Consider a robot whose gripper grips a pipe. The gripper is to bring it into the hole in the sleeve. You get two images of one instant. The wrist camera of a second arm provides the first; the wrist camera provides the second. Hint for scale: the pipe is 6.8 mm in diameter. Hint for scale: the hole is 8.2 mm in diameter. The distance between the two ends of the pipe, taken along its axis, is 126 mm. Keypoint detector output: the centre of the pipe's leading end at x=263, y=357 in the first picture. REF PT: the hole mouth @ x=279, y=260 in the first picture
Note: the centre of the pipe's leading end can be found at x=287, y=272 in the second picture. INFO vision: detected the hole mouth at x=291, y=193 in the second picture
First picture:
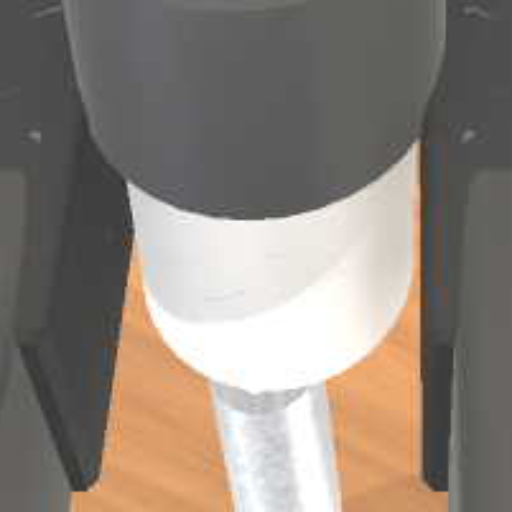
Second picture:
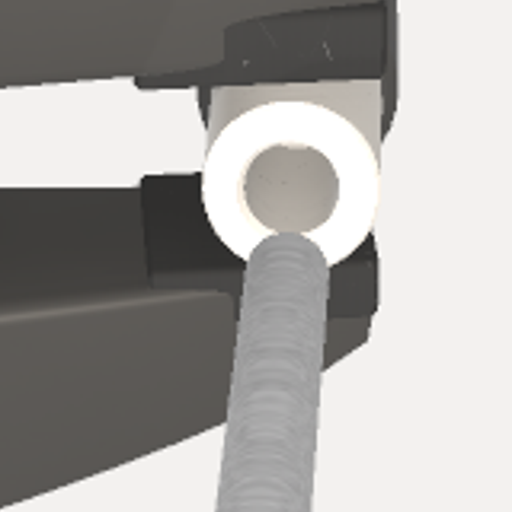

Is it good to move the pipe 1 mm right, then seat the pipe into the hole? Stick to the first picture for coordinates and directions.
Not yet. Swing the pipe's rear end 2.5° left, pivoting on its tip. Then make that move, and guide it straight in.
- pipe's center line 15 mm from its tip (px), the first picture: x=286, y=491
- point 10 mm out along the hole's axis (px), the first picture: x=287, y=360
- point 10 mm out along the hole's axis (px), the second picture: x=287, y=259
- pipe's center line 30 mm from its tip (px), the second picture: x=266, y=486
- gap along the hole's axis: 10 mm
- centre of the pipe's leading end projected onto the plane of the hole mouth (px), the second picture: x=290, y=209
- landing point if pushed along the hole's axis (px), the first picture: x=254, y=261
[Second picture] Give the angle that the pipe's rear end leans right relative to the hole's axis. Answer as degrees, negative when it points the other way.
-1.4
